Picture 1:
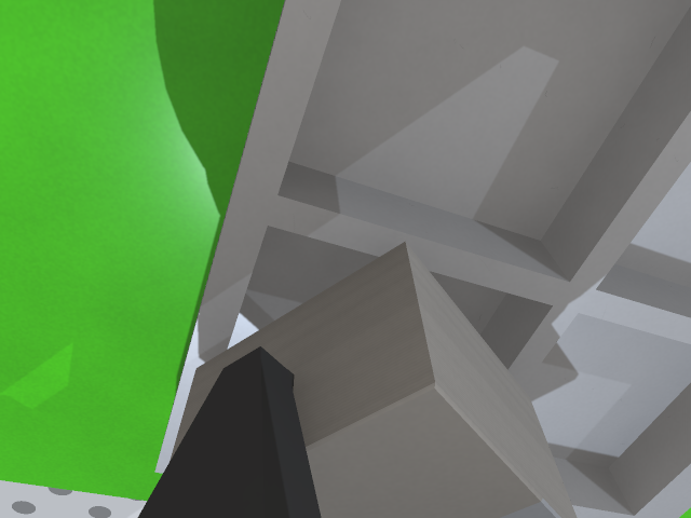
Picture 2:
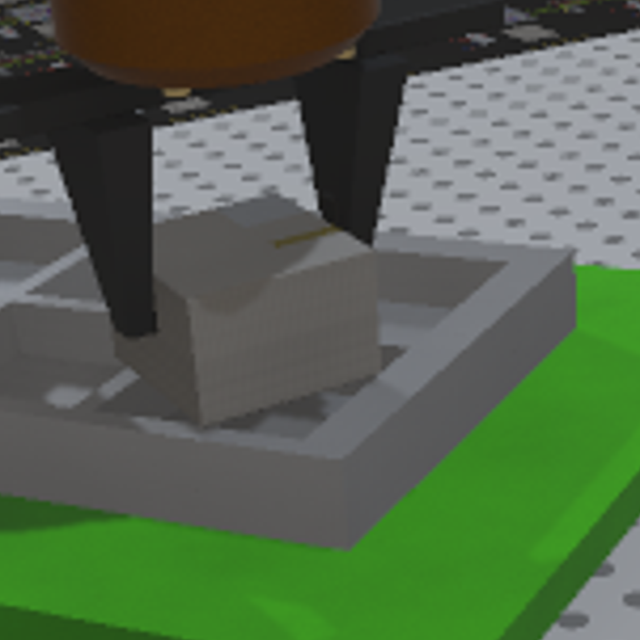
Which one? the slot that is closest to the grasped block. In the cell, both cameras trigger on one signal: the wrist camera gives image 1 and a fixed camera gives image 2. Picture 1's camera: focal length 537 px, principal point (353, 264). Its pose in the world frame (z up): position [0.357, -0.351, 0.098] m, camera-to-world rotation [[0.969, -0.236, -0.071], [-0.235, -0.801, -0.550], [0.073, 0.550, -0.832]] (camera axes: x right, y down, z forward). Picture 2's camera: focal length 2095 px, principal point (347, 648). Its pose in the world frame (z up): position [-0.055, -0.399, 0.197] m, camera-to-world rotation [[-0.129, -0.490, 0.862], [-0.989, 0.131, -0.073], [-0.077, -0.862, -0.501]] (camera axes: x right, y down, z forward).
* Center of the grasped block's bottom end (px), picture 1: (369, 381)
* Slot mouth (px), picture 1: (364, 377)
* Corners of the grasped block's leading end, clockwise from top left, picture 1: (196, 366), (405, 239), (529, 395), (343, 481)
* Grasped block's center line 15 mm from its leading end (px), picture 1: (374, 457)
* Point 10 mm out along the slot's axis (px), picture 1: (369, 422)
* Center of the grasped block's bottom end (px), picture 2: (246, 366)
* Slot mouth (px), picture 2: (254, 378)
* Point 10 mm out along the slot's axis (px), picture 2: (249, 333)
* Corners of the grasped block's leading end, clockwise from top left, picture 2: (115, 358), (286, 310), (381, 374), (202, 428)
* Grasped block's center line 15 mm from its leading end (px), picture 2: (240, 298)
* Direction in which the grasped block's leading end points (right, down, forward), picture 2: [0.06, 0.84, 0.54]
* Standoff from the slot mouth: 3 mm
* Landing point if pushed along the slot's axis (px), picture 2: (247, 377)
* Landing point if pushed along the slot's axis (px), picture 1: (367, 371)

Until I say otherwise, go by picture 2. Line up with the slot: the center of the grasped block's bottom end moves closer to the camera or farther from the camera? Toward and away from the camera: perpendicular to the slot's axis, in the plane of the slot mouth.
Closer

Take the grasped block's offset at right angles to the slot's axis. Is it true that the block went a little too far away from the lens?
Yes

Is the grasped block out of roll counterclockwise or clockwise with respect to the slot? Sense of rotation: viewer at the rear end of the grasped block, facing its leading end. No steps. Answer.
Clockwise

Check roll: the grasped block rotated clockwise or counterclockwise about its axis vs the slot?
Clockwise

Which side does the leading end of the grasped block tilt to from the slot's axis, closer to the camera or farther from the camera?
Farther

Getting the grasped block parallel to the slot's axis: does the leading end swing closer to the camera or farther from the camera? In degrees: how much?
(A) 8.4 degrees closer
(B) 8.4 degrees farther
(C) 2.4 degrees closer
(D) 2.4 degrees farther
C

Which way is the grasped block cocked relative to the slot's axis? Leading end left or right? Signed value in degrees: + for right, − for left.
-0.7
